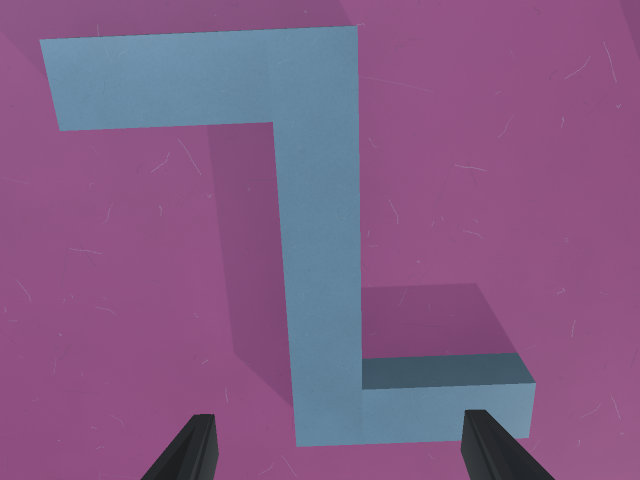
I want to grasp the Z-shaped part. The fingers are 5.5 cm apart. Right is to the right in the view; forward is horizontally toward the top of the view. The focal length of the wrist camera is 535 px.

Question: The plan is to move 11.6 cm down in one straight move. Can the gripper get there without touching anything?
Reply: No
